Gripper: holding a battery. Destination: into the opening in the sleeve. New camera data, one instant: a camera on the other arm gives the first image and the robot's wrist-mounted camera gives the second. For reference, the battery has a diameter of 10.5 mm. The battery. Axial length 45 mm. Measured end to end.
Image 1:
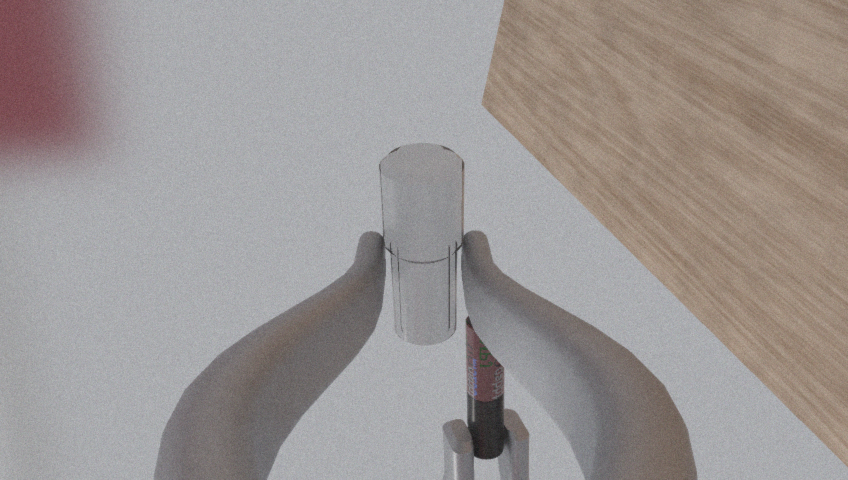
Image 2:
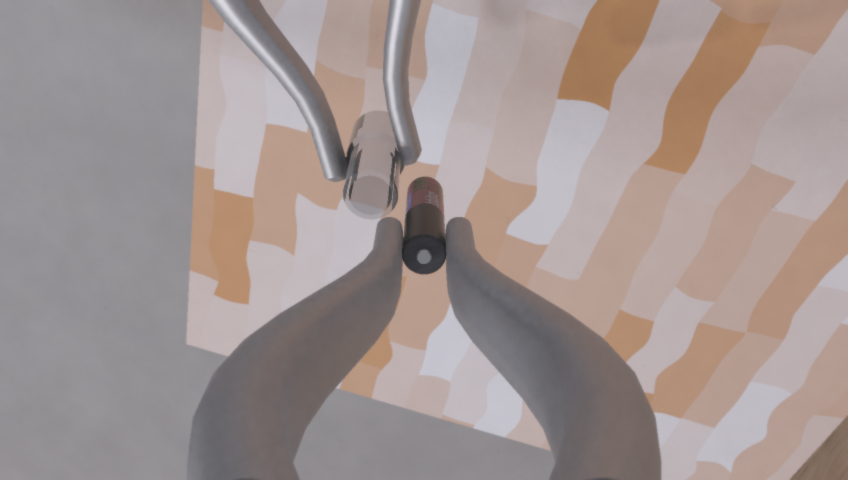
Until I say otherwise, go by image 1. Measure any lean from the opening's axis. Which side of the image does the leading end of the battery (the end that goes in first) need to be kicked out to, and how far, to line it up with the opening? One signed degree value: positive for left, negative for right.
-2°

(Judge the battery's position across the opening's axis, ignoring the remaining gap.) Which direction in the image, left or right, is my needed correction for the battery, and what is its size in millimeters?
Left, 15.6 mm

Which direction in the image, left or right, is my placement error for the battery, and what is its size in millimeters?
Right, 15.6 mm

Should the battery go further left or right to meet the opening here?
left

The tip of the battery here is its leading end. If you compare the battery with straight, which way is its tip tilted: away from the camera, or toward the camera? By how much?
Away from the camera, 7 degrees

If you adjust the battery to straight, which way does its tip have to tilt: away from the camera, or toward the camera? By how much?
Toward the camera, 7 degrees

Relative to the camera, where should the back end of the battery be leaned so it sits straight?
Away from the camera

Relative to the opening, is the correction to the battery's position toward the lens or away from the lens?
Toward the lens
